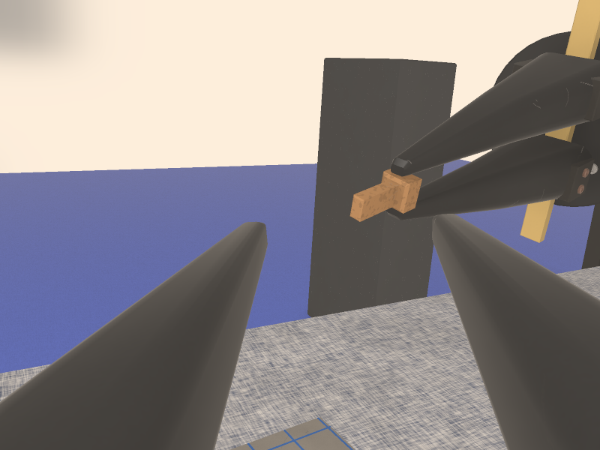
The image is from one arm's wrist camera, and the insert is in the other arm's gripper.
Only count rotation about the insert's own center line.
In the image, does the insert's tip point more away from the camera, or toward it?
toward
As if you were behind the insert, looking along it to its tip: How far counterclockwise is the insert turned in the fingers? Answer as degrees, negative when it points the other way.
+6
